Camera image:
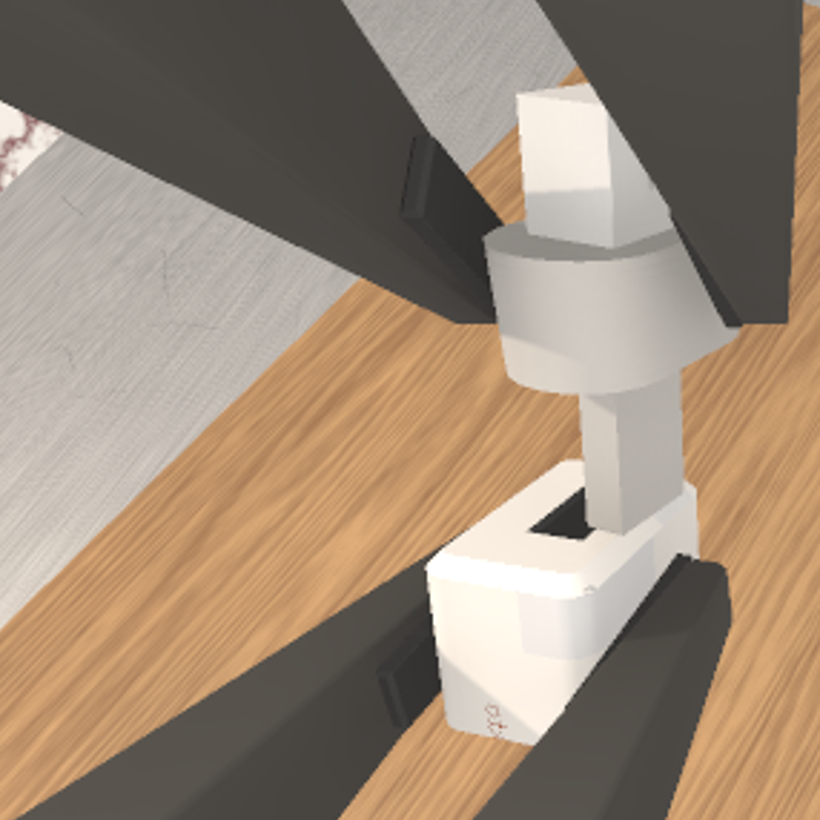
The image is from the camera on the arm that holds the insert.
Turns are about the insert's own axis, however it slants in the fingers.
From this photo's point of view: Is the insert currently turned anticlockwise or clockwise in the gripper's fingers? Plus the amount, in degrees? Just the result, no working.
Clockwise, 21 degrees
